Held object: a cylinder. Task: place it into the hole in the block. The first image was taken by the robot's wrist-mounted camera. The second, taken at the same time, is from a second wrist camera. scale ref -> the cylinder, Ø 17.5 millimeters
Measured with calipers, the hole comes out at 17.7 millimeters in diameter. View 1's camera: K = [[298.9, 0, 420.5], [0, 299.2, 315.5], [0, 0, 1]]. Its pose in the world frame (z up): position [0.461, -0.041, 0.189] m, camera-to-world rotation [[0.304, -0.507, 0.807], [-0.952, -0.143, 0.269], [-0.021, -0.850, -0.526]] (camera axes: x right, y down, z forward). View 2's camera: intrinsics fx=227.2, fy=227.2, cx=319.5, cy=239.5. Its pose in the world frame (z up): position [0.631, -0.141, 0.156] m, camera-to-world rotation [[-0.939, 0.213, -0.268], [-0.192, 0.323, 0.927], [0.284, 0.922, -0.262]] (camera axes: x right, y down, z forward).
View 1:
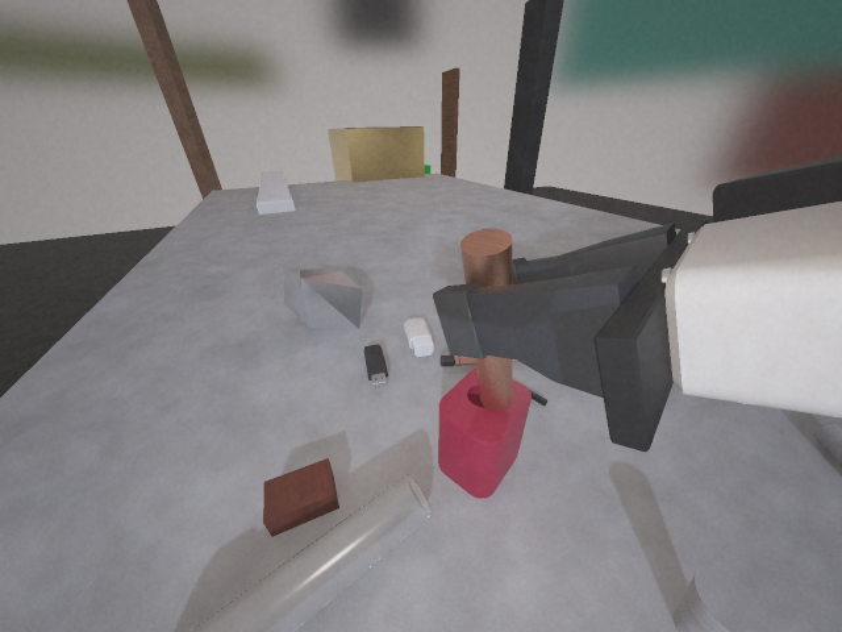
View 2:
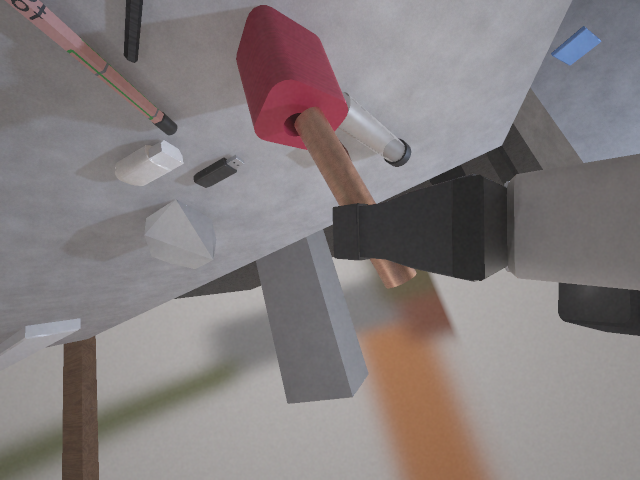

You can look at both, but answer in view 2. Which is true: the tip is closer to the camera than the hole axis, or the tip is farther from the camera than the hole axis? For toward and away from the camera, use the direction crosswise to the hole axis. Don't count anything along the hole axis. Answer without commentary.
Closer
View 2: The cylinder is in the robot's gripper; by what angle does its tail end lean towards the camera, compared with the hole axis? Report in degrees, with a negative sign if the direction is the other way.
-12
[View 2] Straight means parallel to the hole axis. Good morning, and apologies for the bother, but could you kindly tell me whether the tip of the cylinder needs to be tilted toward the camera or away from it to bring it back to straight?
Away
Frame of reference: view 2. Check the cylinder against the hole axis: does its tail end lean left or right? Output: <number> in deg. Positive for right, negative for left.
11
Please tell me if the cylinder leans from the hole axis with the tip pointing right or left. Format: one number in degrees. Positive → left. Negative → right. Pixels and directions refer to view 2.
11
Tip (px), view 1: [496, 398]
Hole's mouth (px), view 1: [482, 395]
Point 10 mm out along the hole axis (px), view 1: [483, 383]
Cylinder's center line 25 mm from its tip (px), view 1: [494, 372]
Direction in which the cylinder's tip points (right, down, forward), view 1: [0.20, 0.71, 0.67]
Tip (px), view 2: [308, 119]
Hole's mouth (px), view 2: [298, 125]
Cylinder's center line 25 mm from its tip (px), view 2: [329, 156]
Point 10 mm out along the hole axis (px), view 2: [302, 138]
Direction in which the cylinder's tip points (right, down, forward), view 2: [-0.48, -0.87, 0.08]
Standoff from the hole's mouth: 0.0043 m
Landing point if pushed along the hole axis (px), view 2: [306, 113]
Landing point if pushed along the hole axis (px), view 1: [495, 403]
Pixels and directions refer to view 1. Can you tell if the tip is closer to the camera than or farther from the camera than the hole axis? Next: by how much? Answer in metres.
0.0041 m closer
